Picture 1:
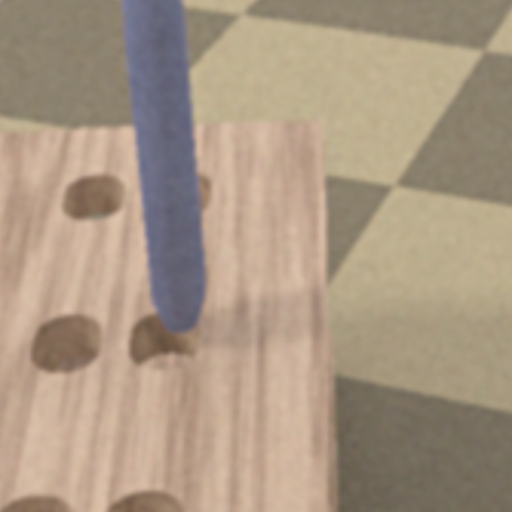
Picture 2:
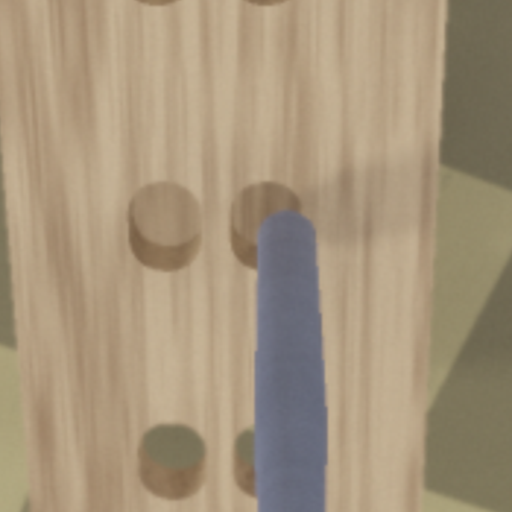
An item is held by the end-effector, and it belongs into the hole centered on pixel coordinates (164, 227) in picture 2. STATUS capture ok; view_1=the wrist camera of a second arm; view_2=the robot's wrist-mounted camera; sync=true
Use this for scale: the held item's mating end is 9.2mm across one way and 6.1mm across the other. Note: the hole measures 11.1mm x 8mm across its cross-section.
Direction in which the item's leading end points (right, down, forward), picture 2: [0.00, -0.39, 0.92]
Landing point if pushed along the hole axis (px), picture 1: [183, 336]
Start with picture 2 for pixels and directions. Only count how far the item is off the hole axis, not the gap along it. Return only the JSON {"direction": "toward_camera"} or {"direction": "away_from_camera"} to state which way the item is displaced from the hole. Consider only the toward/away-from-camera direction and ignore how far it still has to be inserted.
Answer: {"direction": "toward_camera"}
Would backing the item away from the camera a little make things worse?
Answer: No
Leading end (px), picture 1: [182, 318]
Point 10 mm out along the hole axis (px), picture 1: [57, 270]
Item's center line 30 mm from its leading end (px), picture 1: [160, 86]
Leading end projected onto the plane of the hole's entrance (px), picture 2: [286, 222]
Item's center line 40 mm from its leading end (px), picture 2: [291, 455]
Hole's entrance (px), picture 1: [67, 343]
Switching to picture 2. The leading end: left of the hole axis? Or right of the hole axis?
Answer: Right
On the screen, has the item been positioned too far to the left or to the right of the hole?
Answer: It has been positioned too far to the right.
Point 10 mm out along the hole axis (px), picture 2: [158, 271]
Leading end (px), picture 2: [286, 232]
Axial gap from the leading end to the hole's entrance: 2 mm
